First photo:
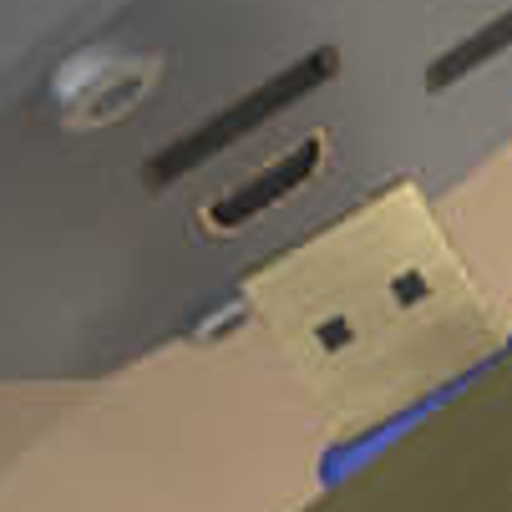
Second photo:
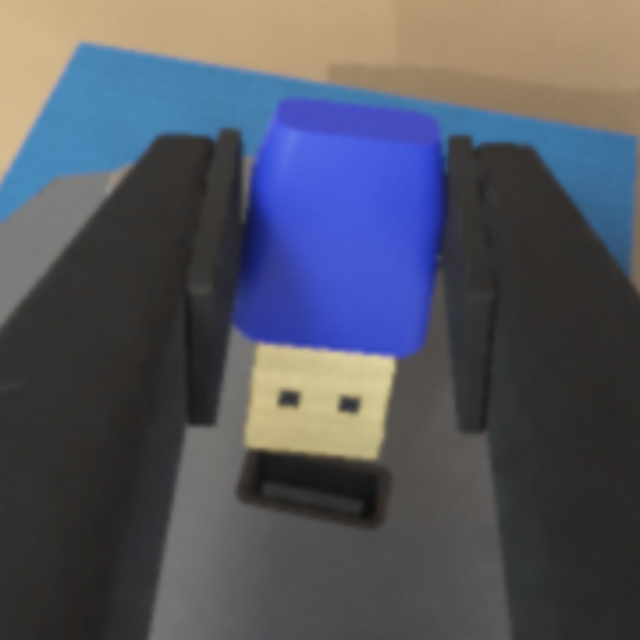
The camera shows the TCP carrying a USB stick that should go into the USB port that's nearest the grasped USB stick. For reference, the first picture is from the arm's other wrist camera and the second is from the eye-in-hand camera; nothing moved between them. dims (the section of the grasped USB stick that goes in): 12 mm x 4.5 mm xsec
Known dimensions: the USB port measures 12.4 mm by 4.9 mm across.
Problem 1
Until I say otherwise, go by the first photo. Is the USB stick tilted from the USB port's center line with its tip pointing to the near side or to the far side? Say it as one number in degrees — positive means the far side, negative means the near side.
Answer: -20
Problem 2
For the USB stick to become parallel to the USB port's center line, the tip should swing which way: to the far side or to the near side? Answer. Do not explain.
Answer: Far side
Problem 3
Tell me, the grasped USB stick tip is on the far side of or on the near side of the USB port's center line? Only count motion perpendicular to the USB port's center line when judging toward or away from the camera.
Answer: Near side
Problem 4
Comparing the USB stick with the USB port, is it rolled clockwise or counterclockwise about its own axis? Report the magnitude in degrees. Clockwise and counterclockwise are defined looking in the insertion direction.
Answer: Counterclockwise, 10°
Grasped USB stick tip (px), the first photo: [323, 225]
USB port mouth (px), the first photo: [241, 117]
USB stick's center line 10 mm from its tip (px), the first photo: [410, 365]
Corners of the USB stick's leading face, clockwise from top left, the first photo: [242, 271], [409, 170], [407, 178], [236, 282]
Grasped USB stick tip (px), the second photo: [311, 438]
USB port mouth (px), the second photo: [314, 485]
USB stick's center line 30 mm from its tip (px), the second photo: [356, 138]
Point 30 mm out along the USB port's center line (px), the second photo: [325, 279]
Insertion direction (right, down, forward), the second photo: [-0.06, 0.76, 0.64]
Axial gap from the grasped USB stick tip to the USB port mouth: 0.009 m
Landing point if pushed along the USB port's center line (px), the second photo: [309, 492]
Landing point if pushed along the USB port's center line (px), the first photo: [243, 110]
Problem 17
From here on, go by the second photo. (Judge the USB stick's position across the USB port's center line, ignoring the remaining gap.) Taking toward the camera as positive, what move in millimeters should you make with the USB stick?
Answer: -1 mm
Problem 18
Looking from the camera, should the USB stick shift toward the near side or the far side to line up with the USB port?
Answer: Far side
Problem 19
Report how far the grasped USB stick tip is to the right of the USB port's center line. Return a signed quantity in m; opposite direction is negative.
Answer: 0.000
